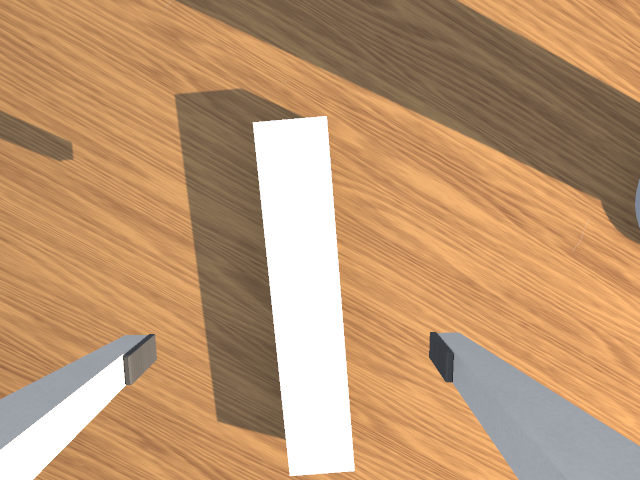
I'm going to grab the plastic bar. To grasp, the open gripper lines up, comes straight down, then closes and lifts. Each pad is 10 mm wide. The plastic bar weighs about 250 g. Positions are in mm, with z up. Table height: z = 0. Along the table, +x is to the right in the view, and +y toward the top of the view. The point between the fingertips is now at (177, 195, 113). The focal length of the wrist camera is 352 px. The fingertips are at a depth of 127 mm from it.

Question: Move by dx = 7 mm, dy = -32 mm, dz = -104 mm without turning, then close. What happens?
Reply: It's held firmly, and lifts cleanly.
